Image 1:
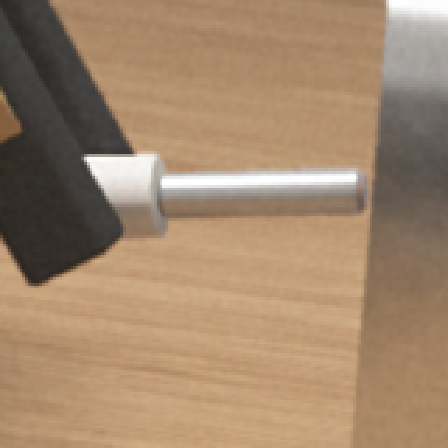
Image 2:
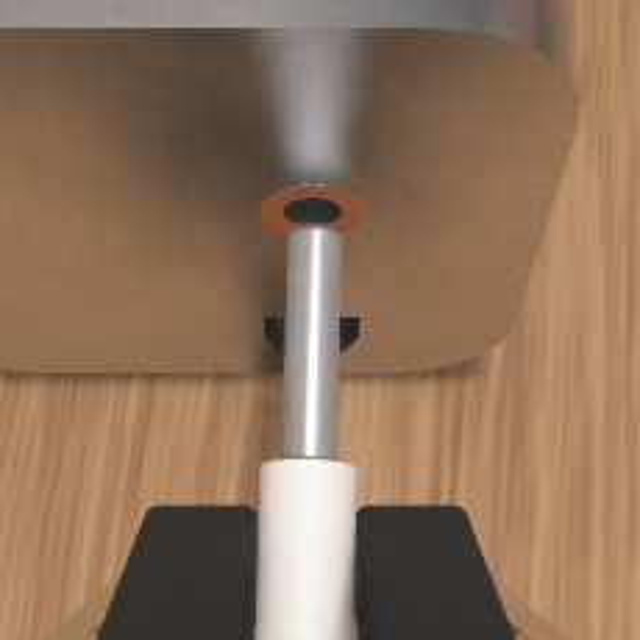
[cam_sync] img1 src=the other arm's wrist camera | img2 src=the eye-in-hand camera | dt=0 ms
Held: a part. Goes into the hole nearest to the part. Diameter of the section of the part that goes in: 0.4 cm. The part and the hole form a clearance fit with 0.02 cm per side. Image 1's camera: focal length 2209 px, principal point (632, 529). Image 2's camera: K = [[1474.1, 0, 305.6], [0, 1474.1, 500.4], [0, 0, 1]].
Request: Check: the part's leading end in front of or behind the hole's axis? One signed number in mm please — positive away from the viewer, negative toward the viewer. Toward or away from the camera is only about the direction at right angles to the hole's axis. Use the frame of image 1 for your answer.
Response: 0
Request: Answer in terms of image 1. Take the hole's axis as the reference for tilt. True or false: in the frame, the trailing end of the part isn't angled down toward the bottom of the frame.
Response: False
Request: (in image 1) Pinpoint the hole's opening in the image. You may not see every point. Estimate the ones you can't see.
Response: (386, 200)
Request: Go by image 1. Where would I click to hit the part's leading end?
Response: (365, 191)
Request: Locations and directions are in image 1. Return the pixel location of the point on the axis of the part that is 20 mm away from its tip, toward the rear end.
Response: (137, 197)
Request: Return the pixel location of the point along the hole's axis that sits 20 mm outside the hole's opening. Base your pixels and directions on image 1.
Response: (156, 173)
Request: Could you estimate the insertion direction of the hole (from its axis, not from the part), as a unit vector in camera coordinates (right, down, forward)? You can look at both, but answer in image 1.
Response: [0.99, 0.11, 0.06]
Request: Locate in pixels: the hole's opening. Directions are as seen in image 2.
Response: (312, 211)
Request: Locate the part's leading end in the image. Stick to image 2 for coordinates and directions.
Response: (315, 230)
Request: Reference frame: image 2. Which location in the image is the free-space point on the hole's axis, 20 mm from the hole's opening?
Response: (313, 463)
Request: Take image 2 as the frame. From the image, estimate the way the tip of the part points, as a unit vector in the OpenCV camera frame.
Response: [0.03, -0.99, 0.15]
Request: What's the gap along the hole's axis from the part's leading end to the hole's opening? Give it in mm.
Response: 2 mm
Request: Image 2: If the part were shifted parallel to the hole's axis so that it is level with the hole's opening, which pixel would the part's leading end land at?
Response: (315, 207)
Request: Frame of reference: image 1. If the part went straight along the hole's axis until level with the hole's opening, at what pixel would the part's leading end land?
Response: (386, 194)
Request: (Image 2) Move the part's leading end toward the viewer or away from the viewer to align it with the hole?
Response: Away
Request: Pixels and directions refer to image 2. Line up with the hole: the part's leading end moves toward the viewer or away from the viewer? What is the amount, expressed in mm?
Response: Away, 1 mm
